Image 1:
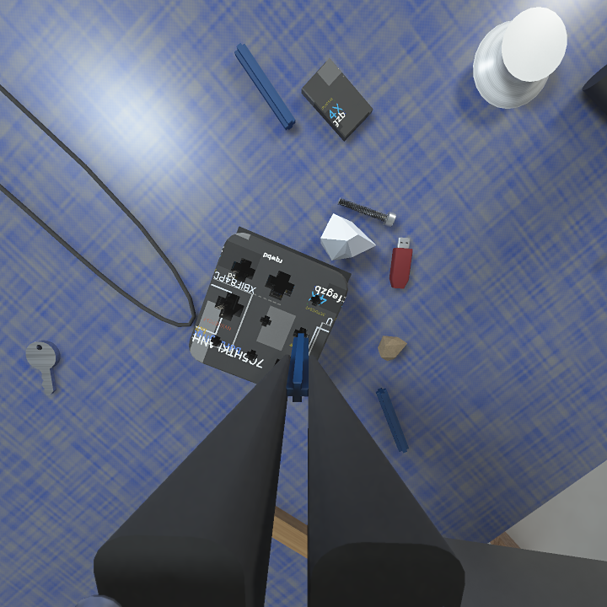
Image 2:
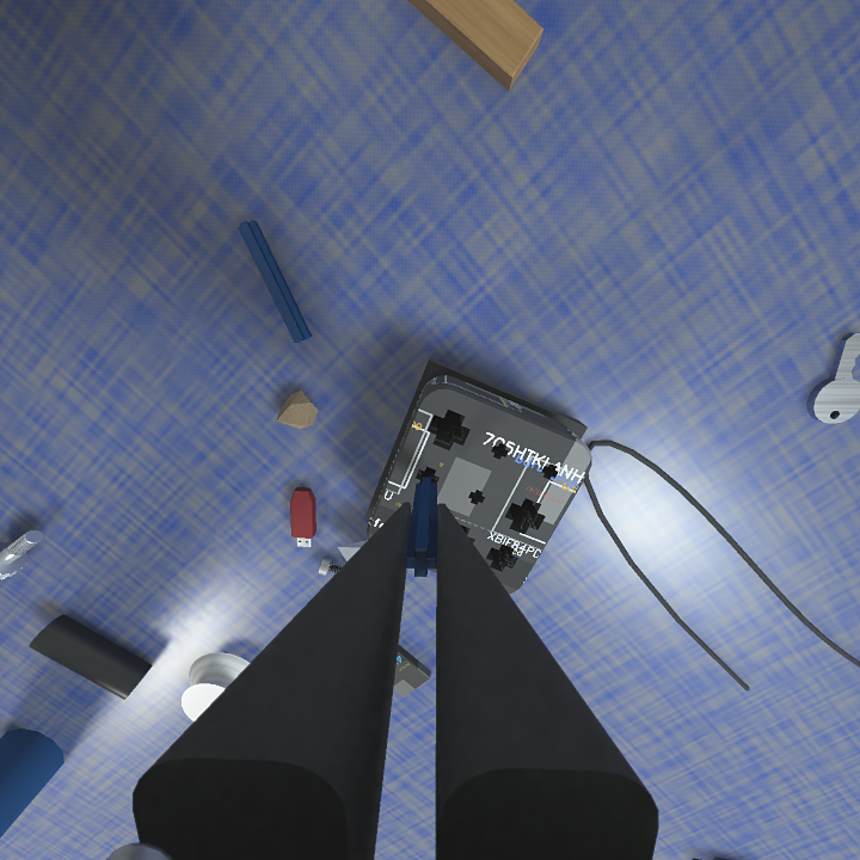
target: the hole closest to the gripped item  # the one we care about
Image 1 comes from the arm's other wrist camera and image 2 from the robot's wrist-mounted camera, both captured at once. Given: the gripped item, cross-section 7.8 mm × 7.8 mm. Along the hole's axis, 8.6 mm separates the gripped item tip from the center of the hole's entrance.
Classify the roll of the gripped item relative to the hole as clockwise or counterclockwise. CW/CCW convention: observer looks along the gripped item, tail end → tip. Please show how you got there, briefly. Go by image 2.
Across its tip, its midline runs from [416, 486] to [436, 486]
Matched to the hole, that would run from [417, 483] to [436, 490]
So it's rolled about 22° counterclockwise
Answer: Counterclockwise
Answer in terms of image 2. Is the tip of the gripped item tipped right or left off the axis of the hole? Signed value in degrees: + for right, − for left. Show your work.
Tip at [426, 486]
50 mm back along its center line: [421, 560]
If it were straight, that would be at [416, 571]
The difference has a component of 3.5 px right
At about 3.96 px/mm, that's 3.5 / 3.96 = 0.9 mm
Its tail end leans asin(0.9 / 50) = 1° that way, so its tip points left
Answer: -1
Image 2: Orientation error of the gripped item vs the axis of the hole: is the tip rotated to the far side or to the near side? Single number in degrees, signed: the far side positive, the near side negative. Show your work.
If it were straight, the gripped item would be seen about 25° from end-on
It's seen about 22° from end-on
Its tail end leans 25 - 22 = 3° to the near side, so its tip points to the far side
Answer: 3
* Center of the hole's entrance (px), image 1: [301, 335]
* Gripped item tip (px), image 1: [301, 340]
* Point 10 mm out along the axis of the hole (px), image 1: [301, 340]
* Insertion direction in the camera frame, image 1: [-0.01, -0.16, 0.99]
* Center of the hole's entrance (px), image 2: [427, 477]
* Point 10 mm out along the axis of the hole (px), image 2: [426, 488]
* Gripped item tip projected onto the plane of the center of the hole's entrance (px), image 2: [427, 477]
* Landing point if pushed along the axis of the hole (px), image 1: [301, 335]
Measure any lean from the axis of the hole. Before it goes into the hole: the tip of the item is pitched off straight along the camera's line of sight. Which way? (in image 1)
Toward the lens
